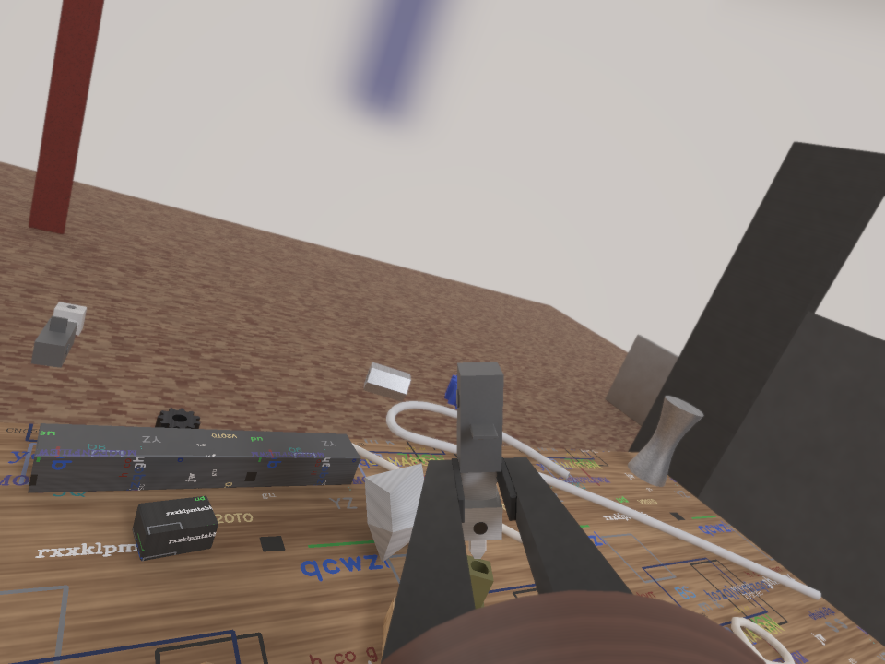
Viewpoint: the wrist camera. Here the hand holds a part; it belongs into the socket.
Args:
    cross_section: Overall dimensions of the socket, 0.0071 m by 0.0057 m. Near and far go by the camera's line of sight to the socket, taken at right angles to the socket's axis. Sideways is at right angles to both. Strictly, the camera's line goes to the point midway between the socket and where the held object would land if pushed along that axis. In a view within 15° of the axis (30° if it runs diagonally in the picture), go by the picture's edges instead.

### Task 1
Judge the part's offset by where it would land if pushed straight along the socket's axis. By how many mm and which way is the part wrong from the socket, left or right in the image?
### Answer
2.4 mm left

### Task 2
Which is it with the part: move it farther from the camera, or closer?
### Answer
Move it farther from the camera, 2.7 mm.

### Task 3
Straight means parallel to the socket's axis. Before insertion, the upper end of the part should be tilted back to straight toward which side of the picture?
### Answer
Right

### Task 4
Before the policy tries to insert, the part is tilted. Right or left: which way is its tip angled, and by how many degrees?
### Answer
Right, 20 degrees
